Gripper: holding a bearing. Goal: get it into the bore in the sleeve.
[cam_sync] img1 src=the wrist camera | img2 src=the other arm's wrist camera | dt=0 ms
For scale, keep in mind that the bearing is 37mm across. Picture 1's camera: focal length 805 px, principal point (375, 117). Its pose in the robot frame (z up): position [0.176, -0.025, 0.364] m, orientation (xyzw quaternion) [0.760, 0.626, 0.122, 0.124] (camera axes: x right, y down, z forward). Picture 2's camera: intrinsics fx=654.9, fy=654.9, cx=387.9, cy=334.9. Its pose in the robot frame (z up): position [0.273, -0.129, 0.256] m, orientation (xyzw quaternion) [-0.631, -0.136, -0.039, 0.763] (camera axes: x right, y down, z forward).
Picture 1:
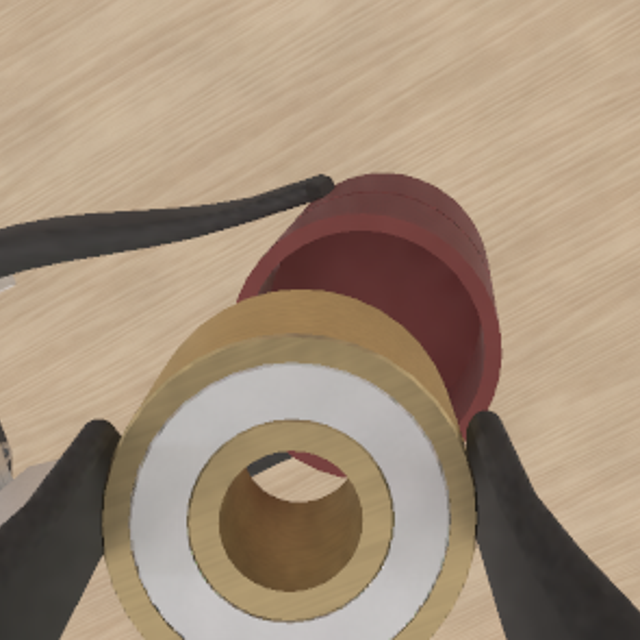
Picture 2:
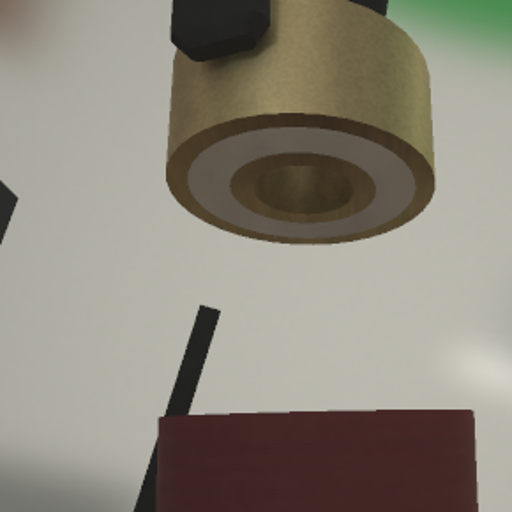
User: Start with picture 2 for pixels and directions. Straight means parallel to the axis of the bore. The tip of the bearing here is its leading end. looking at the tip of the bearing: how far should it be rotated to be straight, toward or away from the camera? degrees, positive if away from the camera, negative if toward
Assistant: +8.0°

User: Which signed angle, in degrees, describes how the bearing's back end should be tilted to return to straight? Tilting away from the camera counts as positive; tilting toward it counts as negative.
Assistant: -8.0°

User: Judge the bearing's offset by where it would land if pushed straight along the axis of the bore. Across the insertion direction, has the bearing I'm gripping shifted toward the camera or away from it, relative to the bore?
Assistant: It has shifted toward the camera.

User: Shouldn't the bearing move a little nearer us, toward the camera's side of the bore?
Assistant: No
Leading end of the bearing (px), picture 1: (300, 443)
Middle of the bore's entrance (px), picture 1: (363, 349)
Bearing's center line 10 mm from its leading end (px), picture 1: (295, 485)
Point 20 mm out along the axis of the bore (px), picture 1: (347, 405)
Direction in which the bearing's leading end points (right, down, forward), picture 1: [-0.04, -0.04, 1.00]
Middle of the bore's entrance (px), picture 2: (319, 414)
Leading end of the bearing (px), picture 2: (304, 191)
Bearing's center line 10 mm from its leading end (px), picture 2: (304, 129)
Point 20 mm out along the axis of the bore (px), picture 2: (318, 275)
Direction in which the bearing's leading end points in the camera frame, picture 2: [0.03, 0.96, -0.27]
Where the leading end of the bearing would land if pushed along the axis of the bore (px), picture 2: (305, 414)
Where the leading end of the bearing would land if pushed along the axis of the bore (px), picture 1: (336, 346)
